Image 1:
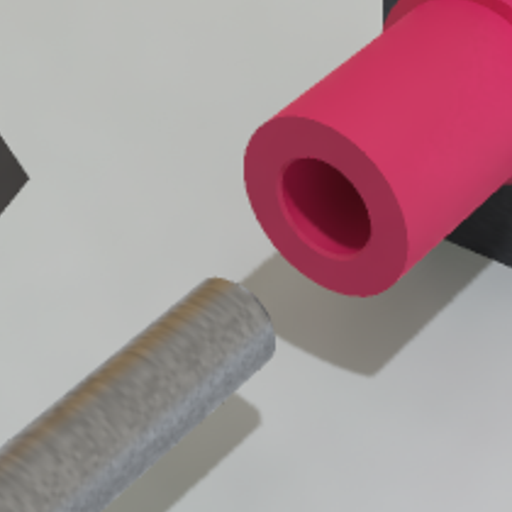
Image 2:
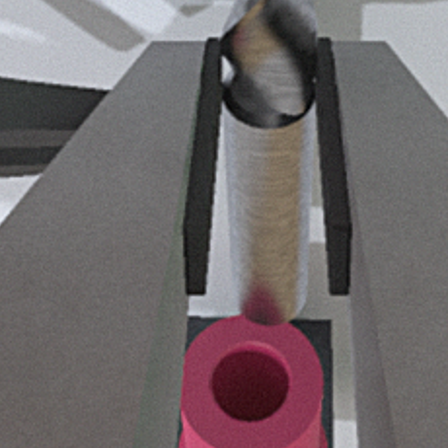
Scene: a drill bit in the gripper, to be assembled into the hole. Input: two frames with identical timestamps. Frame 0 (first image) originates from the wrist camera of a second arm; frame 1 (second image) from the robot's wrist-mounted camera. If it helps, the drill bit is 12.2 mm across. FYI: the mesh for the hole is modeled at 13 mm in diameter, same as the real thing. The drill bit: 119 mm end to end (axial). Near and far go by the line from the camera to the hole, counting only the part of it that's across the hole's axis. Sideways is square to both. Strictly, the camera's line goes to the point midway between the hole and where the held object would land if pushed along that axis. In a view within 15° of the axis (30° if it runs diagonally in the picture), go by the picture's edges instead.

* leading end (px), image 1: [241, 316]
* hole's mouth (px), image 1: [323, 209]
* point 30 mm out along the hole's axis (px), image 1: [152, 352]
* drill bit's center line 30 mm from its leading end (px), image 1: [64, 467]
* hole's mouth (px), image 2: [250, 381]
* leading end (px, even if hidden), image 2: [269, 294]
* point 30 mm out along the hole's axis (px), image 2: [247, 290]
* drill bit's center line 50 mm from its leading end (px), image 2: [268, 102]
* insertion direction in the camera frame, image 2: [0.00, 0.73, 0.69]
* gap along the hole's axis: 12.5 mm
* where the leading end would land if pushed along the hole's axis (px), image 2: [269, 330]
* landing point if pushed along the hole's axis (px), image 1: [306, 260]

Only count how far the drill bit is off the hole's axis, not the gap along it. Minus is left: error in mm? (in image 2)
3.4 mm

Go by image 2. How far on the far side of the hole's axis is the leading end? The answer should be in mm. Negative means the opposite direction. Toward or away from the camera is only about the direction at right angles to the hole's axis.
8.8

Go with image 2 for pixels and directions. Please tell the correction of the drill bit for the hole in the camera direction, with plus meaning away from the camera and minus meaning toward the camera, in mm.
-8.8 mm

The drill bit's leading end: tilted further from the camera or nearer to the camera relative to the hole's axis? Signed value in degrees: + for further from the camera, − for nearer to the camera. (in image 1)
0

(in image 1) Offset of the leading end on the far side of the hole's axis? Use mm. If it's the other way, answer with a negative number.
8.8

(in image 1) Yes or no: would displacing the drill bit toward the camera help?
Yes
